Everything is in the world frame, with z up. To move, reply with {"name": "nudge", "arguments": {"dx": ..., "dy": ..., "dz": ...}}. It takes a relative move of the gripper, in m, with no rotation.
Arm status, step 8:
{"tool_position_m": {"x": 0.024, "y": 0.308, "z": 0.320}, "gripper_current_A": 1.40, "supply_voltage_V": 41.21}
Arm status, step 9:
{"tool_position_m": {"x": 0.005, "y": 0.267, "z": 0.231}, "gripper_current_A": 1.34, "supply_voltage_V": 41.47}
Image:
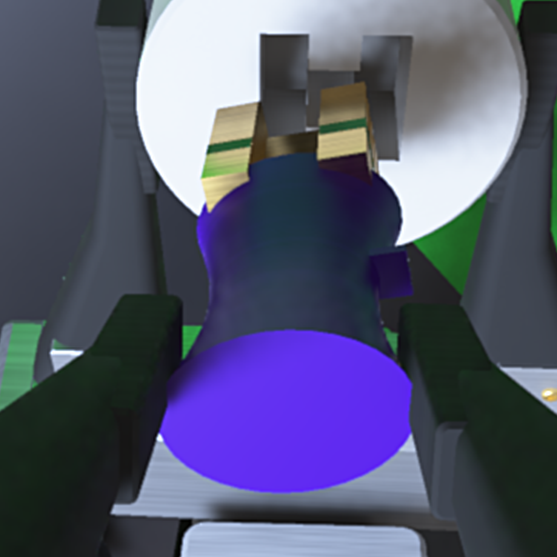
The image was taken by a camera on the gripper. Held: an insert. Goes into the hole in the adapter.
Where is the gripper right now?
{"x": 0.005, "y": 0.267, "z": 0.231}
